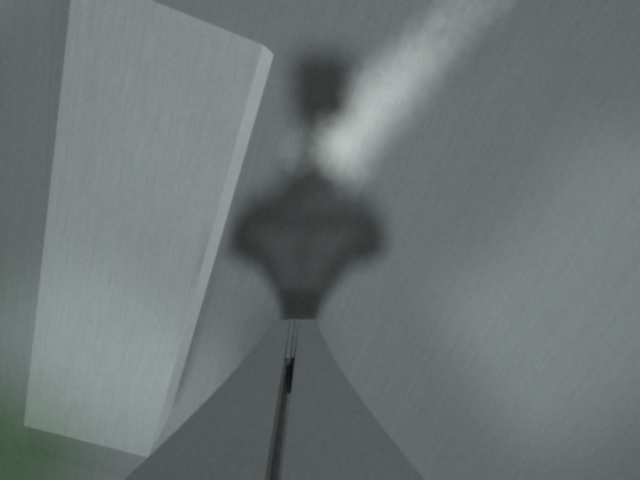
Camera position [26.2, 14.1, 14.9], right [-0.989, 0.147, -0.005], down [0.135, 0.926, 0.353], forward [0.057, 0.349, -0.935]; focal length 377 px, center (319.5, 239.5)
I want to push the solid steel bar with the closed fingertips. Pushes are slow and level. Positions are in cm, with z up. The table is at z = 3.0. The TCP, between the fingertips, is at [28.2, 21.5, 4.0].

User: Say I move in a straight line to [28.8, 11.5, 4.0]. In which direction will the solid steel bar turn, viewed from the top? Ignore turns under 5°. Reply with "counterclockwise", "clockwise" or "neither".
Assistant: counterclockwise

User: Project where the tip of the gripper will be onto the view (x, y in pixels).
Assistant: [203, 2]

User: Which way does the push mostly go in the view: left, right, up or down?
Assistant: up

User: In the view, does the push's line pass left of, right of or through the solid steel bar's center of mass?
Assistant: Right of it

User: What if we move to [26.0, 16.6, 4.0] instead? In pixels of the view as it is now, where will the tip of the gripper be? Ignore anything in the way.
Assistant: [338, 187]

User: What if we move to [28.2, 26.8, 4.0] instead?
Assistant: [318, 447]

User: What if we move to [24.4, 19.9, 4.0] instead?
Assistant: [403, 278]

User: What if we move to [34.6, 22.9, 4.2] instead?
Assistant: [126, 392]

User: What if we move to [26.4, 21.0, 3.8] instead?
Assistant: [343, 314]
